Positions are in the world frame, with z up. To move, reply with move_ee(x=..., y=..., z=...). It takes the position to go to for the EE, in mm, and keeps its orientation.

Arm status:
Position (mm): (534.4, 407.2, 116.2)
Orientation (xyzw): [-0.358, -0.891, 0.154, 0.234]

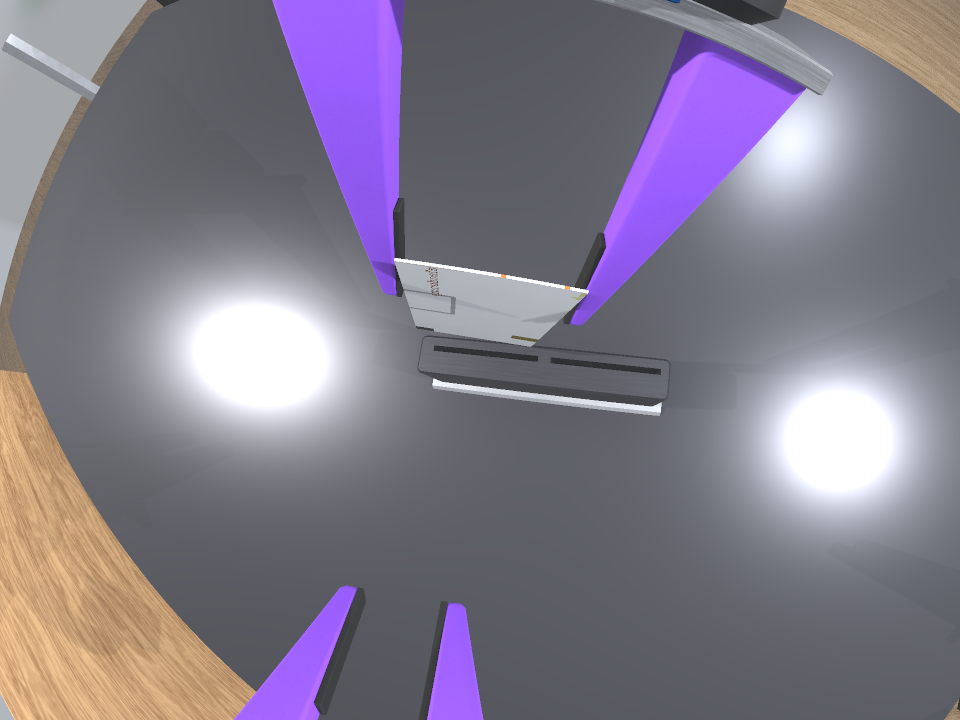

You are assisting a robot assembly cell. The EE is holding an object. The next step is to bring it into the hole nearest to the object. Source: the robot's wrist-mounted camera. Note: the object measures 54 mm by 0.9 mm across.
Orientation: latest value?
[-0.358, -0.891, 0.154, 0.234]
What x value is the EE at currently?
534.4
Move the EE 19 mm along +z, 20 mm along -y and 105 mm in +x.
move_ee(x=639.4, y=387.2, z=135.2)
